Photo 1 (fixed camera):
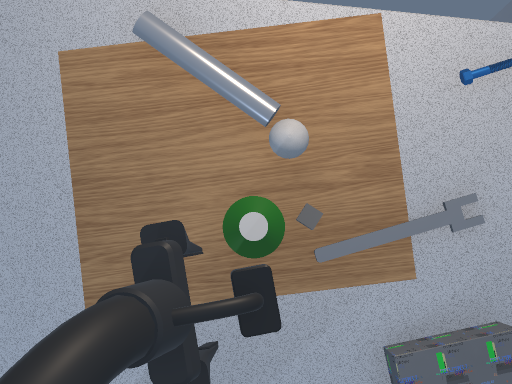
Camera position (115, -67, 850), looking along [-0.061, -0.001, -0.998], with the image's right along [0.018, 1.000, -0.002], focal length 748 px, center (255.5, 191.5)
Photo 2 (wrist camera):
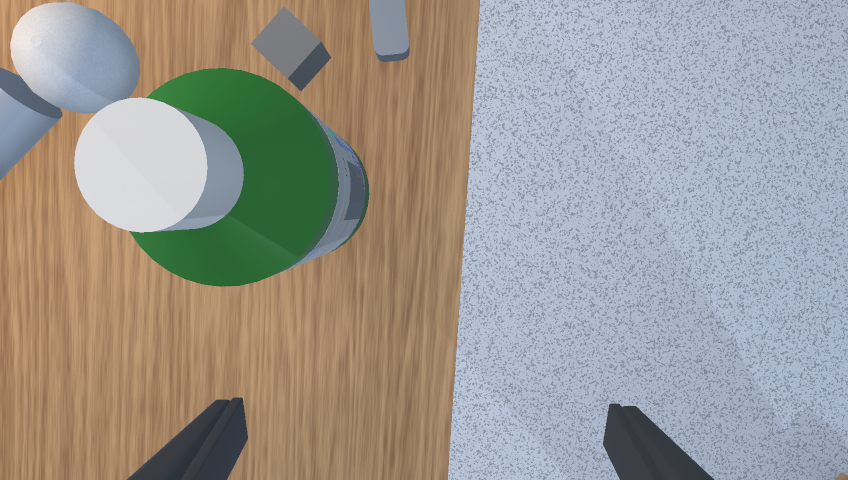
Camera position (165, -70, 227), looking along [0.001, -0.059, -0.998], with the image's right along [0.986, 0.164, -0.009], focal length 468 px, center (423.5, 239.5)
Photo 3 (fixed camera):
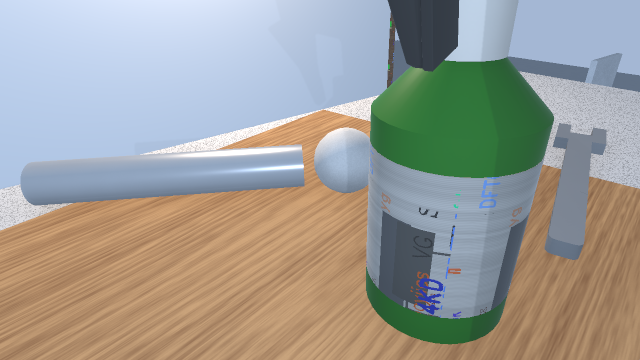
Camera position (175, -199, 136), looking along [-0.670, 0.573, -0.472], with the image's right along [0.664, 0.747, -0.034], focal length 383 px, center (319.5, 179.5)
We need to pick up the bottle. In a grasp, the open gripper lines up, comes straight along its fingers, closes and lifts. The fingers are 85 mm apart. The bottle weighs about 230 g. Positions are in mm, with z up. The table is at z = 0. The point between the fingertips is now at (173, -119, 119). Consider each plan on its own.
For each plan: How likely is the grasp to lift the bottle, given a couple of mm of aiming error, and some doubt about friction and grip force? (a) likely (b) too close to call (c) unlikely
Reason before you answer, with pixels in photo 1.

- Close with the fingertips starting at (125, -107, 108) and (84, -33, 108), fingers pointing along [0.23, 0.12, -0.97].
Open fingertips: (216, 248) and (291, 205)
Their height above the table: 108 mm
Way in: clear.
The fingers overlap it by 23 mm from their tips.
Width at the pads: 28 mm
Once gripped, the pads press on it head-on.
Weight: about 230 g
Center of mass: (254, 227)
The pads can hold that.
Answer: a

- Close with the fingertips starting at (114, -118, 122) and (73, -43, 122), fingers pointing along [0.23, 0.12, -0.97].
Open fingertips: (204, 237) and (280, 193)
Their height above the table: 122 mm
Way in: clear.
The fingers overlap it by 6 mm from their tips.
They meet a corner or a slope.
That's too steep for friction to hold.
Answer: c

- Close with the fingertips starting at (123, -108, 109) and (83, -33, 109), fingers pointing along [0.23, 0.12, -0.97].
Open fingertips: (216, 246) and (290, 204)
Their height above the table: 109 mm
Way in: clear.
The fingers overlap it by 23 mm from their tips.
Width at the pads: 27 mm
Once gripped, the pads press on it head-on.
Weight: about 230 g
Center of mass: (254, 227)
The pads can hold that.
Answer: a
